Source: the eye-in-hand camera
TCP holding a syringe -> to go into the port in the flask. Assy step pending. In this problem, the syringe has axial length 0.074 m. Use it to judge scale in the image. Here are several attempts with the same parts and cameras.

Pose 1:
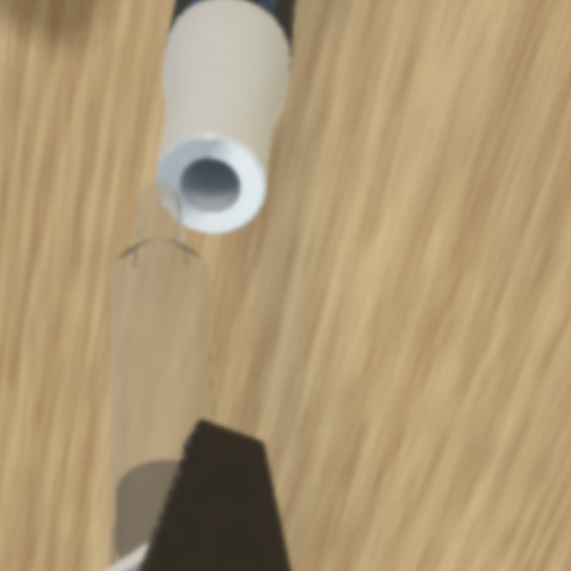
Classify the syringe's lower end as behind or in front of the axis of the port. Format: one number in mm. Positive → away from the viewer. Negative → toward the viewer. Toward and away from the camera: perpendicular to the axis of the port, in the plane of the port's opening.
-0.8
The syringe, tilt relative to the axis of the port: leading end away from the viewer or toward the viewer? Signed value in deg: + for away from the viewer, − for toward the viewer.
-2
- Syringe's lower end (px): [158, 199]
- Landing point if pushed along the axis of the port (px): [164, 169]
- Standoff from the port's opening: 6.2 mm

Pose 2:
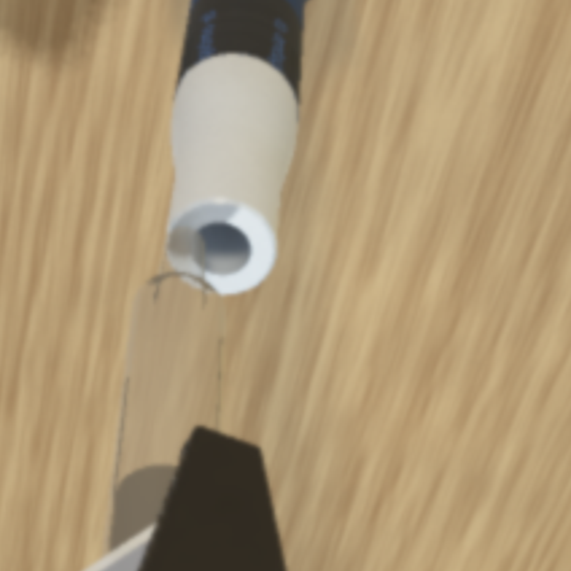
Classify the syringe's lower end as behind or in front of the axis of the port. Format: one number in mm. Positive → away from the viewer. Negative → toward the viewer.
-0.3
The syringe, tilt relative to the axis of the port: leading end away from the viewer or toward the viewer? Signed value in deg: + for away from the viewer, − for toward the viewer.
+3
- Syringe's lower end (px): [184, 244]
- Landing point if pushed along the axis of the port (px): [184, 241]
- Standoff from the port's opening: 0.6 mm

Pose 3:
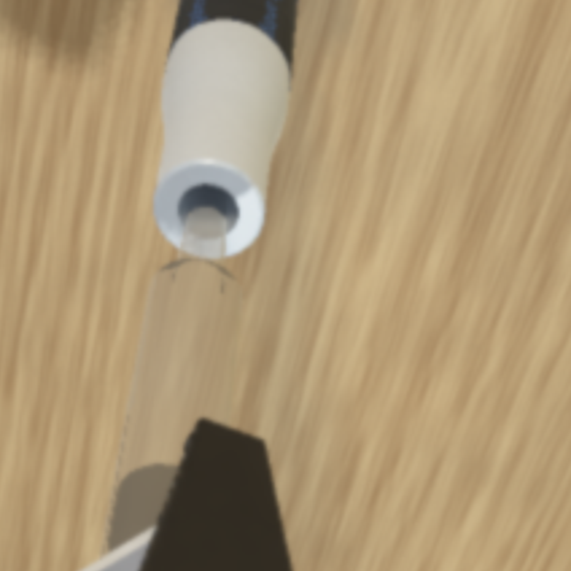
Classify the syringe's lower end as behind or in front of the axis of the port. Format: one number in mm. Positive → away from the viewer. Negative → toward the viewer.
0.0
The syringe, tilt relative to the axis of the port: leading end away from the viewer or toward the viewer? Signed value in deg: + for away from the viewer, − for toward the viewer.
0
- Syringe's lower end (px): [206, 224]
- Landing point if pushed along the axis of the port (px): [208, 211]
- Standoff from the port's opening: 2.7 mm

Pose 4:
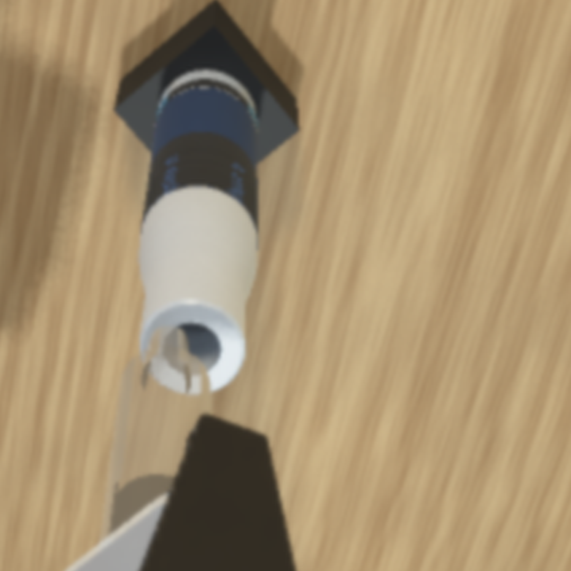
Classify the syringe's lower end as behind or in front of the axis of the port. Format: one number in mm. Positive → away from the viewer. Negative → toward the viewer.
-1.6
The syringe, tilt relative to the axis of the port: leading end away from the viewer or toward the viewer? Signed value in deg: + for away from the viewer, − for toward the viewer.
+7
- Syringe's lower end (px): [168, 343]
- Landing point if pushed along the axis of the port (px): [169, 334]
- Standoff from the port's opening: 2.4 mm

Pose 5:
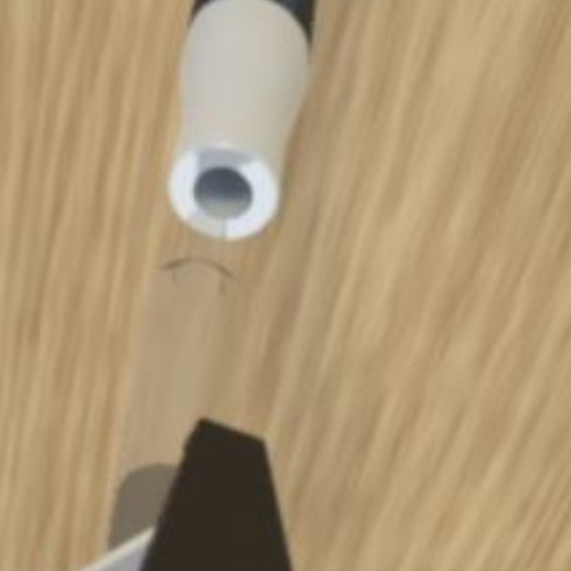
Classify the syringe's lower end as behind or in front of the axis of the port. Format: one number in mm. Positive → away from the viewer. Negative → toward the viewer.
+0.4
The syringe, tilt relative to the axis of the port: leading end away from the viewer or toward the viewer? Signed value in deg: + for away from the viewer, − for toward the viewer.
+3
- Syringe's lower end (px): [206, 224]
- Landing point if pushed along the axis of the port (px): [212, 194]
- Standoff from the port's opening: 5.8 mm

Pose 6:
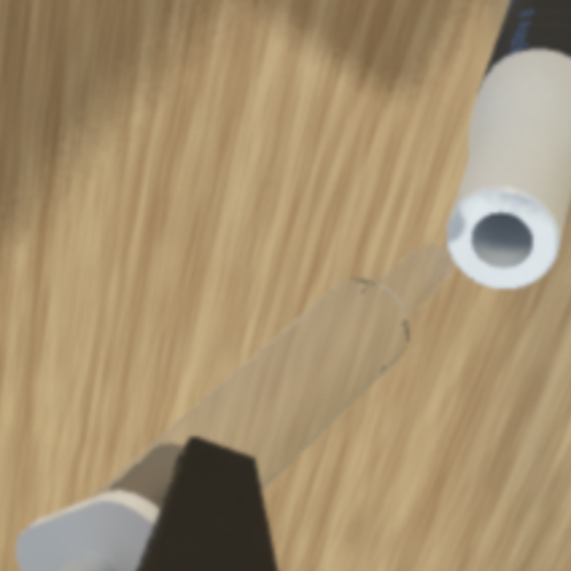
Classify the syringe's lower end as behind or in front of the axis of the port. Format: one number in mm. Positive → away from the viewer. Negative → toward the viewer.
+2.1
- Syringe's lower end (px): [434, 261]
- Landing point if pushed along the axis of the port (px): [441, 239]
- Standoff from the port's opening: 4.7 mm

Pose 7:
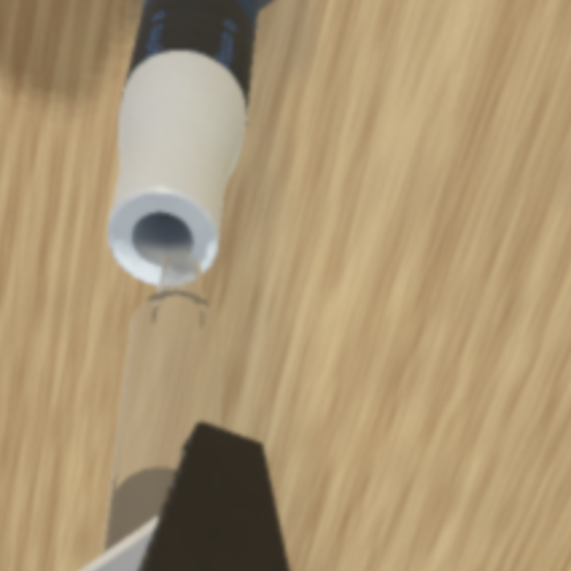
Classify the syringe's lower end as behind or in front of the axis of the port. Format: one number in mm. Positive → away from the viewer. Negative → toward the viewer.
+2.2
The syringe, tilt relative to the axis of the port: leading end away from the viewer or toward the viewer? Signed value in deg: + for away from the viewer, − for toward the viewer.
+5
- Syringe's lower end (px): [181, 269]
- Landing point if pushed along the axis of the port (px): [183, 261]
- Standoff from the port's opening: 1.6 mm

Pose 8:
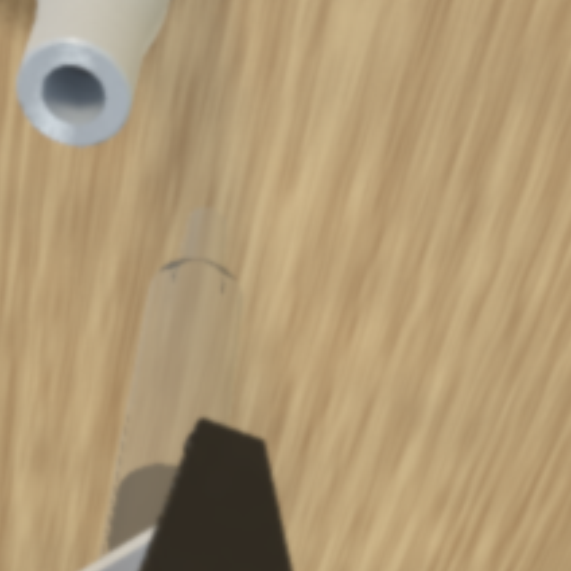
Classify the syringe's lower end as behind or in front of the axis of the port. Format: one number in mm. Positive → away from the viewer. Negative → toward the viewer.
+7.2
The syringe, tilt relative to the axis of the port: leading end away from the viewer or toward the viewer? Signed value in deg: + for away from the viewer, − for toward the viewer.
0
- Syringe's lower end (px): [206, 224]
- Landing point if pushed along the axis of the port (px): [211, 193]
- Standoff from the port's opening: 6.6 mm
